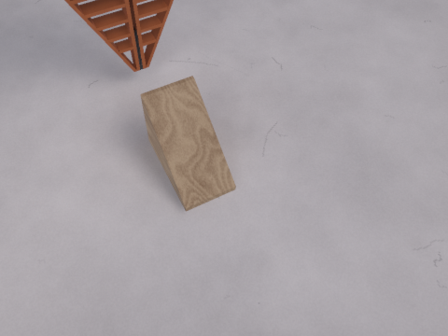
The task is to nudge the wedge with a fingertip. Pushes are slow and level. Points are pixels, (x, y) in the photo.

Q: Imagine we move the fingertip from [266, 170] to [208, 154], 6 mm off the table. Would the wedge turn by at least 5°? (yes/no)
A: yes
